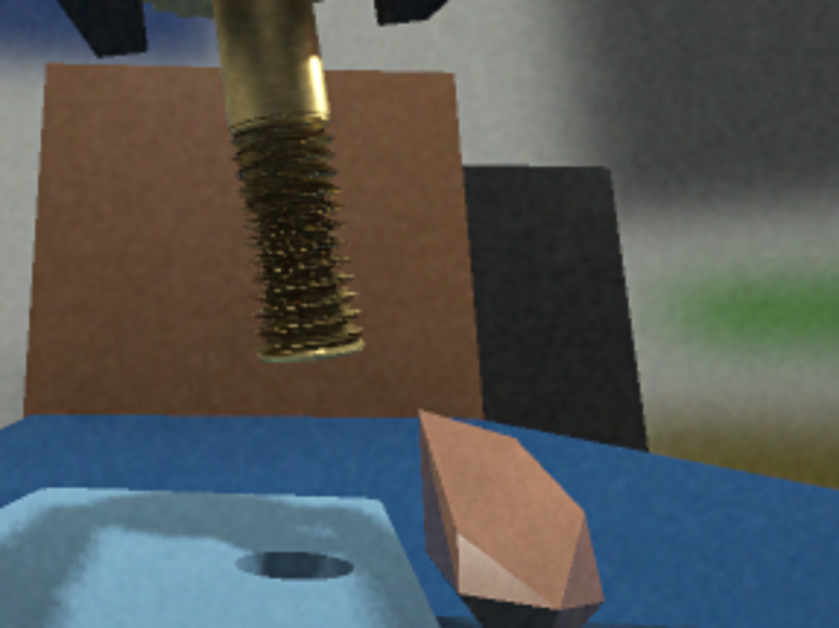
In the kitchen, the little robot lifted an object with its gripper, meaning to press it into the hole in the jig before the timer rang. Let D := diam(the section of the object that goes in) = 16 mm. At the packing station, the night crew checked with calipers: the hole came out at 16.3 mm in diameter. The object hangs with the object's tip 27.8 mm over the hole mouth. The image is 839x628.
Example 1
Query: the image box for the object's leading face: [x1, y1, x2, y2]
[261, 346, 361, 362]
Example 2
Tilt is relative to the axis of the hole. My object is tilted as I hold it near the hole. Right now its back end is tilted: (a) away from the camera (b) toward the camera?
b
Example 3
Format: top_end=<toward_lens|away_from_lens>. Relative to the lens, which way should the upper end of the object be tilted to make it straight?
top_end=away_from_lens
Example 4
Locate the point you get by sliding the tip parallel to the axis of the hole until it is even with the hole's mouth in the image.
(317, 568)
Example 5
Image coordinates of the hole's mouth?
(294, 565)
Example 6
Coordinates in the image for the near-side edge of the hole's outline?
(293, 580)
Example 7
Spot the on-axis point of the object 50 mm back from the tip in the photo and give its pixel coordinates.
(265, 23)
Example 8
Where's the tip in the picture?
(311, 354)
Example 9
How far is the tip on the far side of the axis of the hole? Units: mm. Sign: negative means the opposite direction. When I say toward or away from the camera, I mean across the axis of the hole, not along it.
-1.6
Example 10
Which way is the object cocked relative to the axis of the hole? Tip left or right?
Right
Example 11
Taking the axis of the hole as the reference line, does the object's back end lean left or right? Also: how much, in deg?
Left, 7°
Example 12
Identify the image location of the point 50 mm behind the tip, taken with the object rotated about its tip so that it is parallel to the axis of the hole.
(301, 32)
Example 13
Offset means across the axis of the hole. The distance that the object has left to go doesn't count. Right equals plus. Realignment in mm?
-3.2 mm
